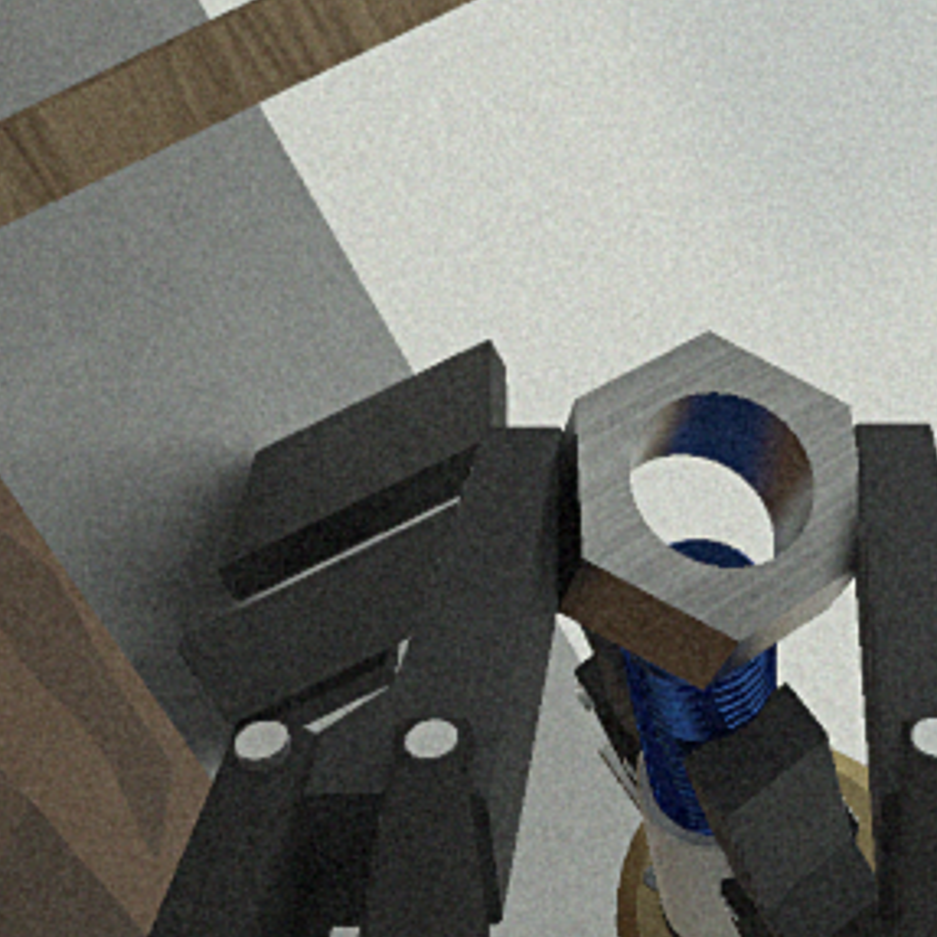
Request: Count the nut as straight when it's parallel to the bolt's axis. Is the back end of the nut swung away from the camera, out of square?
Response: No

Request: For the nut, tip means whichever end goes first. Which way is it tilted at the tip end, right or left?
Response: left

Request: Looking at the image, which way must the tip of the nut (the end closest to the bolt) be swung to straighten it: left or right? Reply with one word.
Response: right

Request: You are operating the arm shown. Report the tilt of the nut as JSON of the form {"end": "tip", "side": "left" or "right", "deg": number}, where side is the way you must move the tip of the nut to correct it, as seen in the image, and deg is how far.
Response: {"end": "tip", "side": "right", "deg": 15}

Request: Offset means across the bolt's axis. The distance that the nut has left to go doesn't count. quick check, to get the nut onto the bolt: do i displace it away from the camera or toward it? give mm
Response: toward the camera, 3.9 mm

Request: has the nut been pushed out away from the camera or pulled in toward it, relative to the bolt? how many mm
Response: pushed out away from the camera, 3.9 mm
